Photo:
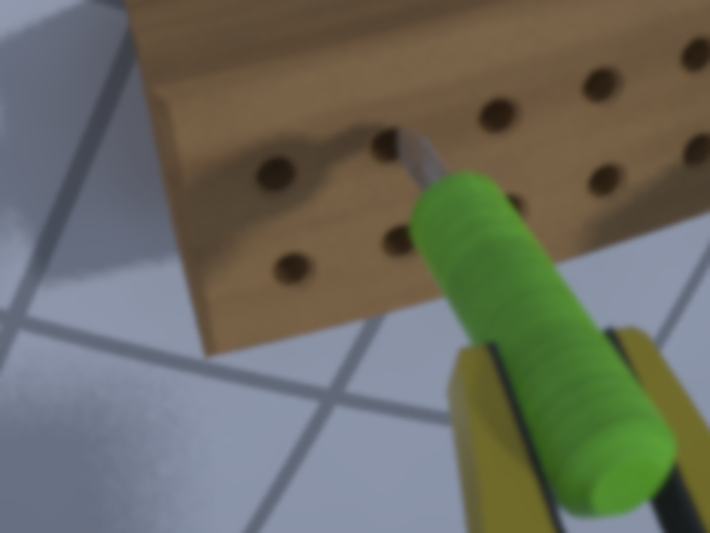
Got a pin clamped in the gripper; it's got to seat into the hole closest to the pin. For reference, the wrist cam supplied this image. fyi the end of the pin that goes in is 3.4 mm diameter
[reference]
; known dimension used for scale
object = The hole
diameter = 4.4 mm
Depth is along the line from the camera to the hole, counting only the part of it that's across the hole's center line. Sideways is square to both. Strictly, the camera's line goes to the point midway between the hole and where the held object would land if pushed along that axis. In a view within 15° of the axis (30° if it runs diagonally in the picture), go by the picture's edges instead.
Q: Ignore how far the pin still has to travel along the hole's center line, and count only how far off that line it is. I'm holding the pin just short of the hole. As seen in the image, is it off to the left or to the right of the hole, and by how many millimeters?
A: To the right, 2 mm
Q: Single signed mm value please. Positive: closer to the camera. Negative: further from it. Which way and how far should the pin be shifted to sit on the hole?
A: -3
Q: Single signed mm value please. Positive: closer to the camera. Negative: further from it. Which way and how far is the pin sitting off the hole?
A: 3
